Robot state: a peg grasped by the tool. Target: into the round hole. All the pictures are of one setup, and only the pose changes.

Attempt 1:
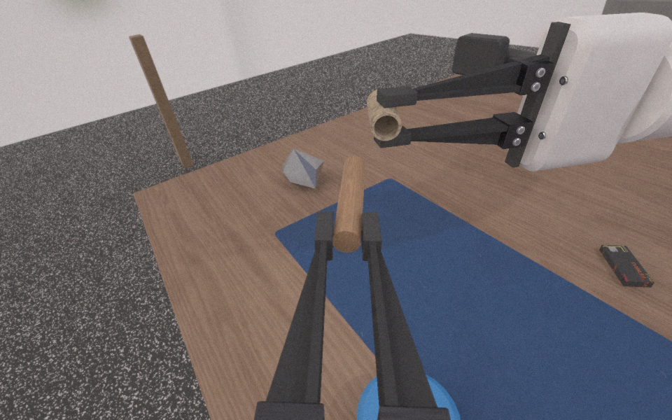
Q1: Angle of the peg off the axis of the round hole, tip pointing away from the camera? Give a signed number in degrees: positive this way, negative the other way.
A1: 1
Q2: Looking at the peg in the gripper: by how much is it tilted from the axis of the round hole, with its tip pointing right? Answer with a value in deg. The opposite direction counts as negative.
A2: 5
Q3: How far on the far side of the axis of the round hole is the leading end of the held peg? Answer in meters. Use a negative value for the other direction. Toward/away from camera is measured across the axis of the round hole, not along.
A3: 0.019
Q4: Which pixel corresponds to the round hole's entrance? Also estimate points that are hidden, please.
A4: (386, 127)
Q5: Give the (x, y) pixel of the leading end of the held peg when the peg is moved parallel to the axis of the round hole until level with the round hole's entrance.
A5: (354, 163)

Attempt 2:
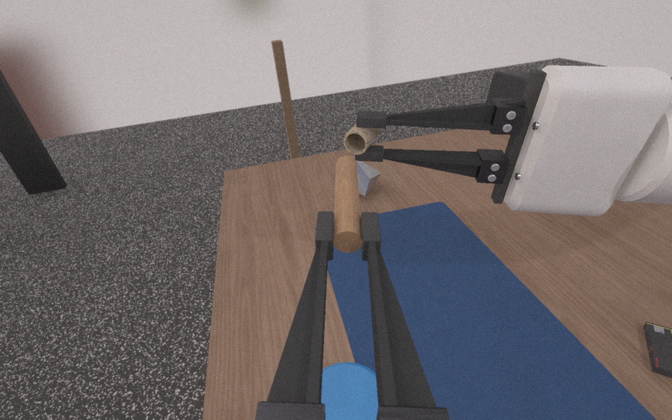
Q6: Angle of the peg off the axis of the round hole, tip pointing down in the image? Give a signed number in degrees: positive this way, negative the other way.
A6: -2
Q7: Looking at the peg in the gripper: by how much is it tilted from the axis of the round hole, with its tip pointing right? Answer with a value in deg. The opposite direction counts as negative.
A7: -21
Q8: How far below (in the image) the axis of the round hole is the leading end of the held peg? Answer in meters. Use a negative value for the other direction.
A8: 0.001
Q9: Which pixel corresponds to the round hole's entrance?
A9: (355, 143)
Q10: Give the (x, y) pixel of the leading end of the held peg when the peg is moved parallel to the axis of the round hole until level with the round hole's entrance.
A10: (362, 145)
